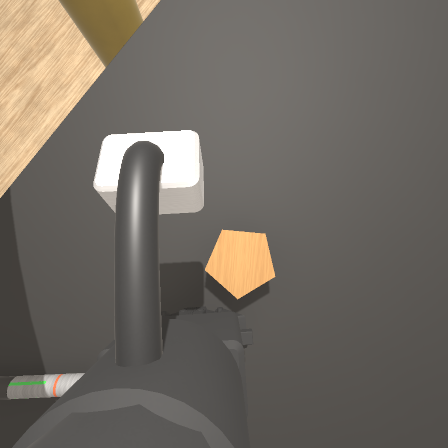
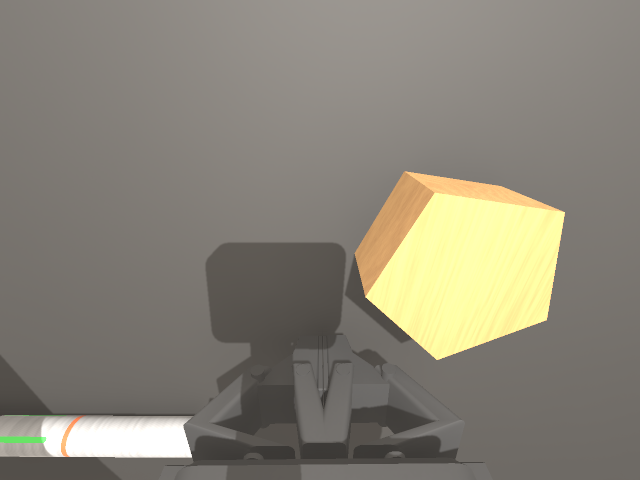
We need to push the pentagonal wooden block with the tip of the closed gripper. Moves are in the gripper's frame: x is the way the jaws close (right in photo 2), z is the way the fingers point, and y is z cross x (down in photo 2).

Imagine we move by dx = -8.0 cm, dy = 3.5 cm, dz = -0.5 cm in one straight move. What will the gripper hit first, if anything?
The marker

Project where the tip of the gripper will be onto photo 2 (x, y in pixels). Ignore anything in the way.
[143, 424]

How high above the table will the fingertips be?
1.0 cm
